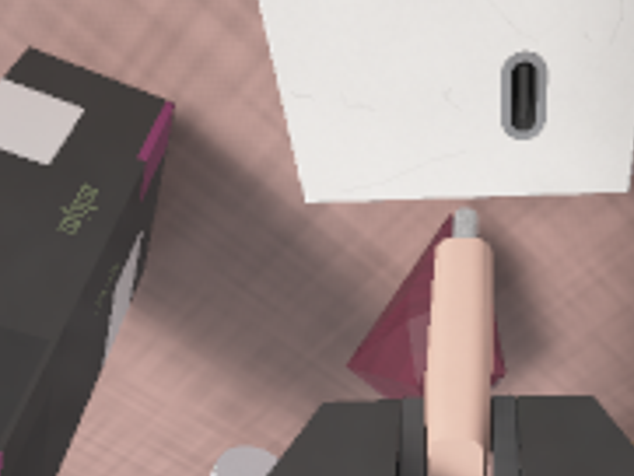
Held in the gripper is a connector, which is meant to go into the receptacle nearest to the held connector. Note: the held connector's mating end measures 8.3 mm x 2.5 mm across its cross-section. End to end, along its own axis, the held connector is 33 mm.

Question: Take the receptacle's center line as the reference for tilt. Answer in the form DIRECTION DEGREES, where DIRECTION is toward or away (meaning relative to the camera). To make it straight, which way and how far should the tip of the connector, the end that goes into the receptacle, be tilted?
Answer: toward 3
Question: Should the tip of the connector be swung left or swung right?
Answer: It should be swung left.
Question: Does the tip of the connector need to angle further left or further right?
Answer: Further left
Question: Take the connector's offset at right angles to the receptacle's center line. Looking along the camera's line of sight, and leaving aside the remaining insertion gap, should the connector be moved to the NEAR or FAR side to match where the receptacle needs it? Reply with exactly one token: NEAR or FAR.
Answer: NEAR
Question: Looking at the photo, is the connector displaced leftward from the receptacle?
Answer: Yes
